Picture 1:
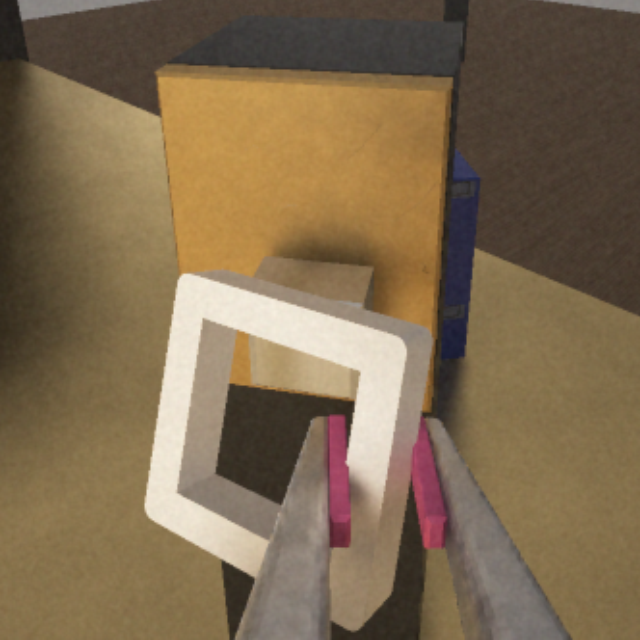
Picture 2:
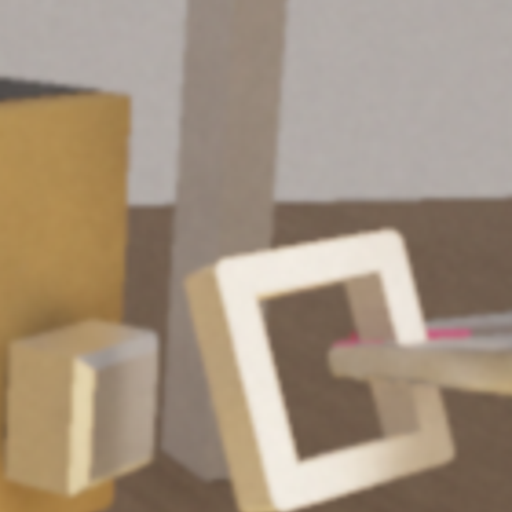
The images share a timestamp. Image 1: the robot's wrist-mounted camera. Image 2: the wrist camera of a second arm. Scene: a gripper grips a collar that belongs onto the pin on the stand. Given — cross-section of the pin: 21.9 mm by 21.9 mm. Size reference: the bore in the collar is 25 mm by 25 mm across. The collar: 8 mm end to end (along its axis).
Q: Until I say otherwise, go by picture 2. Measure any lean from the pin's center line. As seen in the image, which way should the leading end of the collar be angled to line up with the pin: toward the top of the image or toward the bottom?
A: top
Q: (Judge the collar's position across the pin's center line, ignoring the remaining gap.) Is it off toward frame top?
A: Yes
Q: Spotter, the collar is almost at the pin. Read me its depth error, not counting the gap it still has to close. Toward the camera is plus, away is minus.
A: -2.7 mm
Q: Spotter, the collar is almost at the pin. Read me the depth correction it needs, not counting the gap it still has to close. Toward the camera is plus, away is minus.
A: +2.7 mm
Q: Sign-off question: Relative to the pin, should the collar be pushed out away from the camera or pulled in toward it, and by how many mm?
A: In toward the camera, 2.7 mm
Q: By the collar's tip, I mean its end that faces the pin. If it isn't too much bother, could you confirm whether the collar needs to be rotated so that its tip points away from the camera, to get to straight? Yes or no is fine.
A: No
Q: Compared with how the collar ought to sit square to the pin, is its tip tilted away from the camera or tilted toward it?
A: Away from the camera
